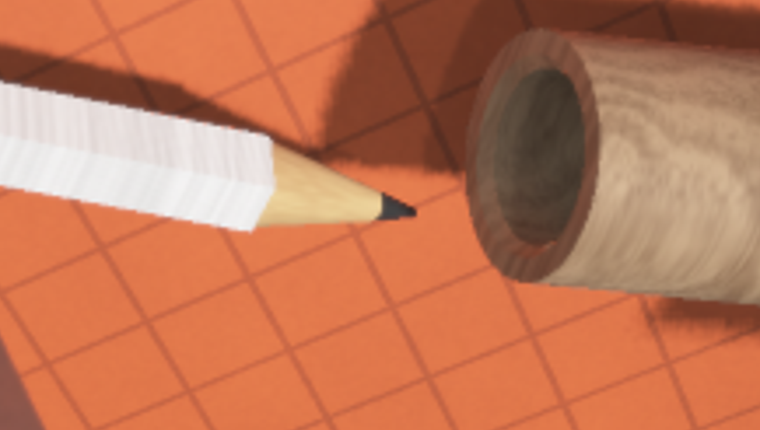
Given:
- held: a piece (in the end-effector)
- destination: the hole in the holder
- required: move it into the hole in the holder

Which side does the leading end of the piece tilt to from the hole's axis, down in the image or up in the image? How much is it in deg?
down, 5 deg
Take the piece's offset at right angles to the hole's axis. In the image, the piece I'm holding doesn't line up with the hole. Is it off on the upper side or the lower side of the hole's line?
lower
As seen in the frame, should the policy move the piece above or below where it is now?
Above
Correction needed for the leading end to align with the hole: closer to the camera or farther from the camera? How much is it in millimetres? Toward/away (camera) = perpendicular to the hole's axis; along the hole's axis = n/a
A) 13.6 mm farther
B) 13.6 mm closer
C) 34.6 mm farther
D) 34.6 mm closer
B
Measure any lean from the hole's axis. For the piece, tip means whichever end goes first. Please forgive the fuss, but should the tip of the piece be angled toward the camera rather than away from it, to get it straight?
Yes
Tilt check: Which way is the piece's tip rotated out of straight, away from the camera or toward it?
The tip is rotated 9° away from the camera.
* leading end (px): [413, 213]
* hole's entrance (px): [528, 155]
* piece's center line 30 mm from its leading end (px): [97, 151]
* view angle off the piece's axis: 56 deg
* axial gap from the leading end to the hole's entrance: 2.5 mm
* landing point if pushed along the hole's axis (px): [440, 215]
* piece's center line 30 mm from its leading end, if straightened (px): [74, 180]
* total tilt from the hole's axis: 10 deg
